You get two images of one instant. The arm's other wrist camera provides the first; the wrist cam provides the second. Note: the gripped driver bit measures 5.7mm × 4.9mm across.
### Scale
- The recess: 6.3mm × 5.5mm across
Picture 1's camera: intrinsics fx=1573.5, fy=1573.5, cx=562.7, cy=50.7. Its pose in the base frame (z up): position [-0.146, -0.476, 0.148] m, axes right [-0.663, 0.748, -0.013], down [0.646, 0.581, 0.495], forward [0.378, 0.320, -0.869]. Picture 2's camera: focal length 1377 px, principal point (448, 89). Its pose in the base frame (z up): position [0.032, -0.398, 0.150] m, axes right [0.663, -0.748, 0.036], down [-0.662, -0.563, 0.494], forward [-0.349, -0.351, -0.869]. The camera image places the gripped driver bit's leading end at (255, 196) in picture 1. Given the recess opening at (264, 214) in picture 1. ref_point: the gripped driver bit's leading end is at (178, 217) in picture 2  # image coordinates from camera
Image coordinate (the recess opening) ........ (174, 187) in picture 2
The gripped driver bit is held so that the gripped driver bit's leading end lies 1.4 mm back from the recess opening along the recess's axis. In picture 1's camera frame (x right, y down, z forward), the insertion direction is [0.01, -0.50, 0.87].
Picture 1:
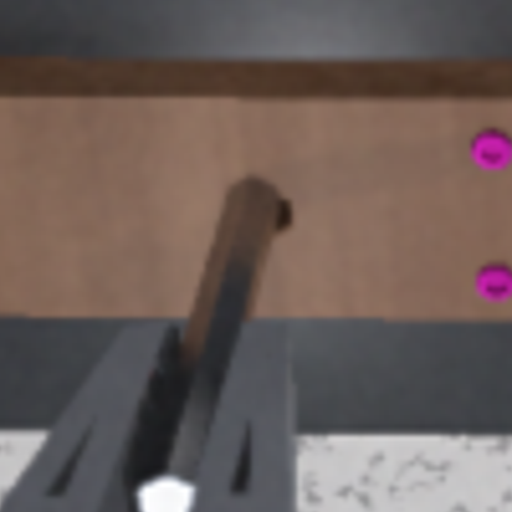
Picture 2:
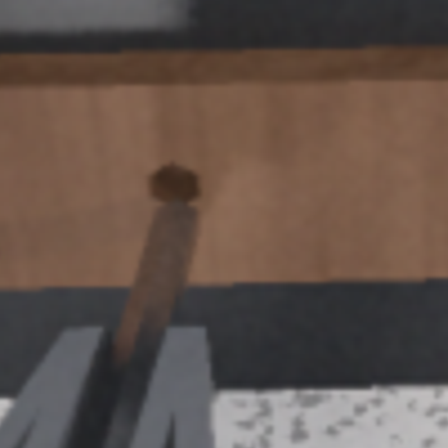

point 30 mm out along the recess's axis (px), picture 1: (202, 416)
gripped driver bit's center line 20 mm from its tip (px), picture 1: (220, 322)
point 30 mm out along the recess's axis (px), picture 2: (131, 358)
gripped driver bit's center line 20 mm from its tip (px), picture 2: (147, 327)
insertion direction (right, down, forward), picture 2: [-0.04, -0.49, 0.87]
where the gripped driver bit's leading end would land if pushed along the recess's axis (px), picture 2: (180, 210)
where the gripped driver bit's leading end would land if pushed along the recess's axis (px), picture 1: (257, 188)

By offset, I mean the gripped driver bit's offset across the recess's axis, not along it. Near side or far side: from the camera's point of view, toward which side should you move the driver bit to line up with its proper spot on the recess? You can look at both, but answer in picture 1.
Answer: Far side

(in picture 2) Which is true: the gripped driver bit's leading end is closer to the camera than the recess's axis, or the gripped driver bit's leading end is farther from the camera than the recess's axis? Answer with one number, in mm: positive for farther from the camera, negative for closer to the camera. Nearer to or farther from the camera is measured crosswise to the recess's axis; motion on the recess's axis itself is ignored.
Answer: 3.0
